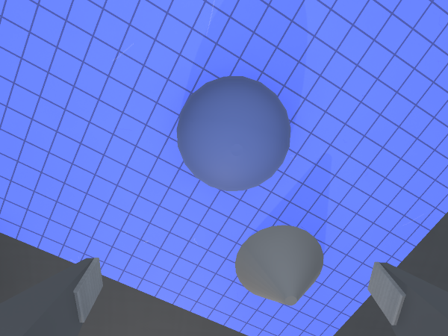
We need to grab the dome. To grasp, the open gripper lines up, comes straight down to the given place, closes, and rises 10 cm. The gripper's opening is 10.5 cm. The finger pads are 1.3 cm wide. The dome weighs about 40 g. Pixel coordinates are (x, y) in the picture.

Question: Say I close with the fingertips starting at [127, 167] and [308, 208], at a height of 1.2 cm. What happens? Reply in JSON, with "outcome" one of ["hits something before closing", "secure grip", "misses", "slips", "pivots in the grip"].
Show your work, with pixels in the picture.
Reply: Way in: clear.
The fingers overlap it by 1.1 cm from their tips.
They meet a corner or a slope.
That's too steep for friction to hold.
Answer: {"outcome": "slips"}
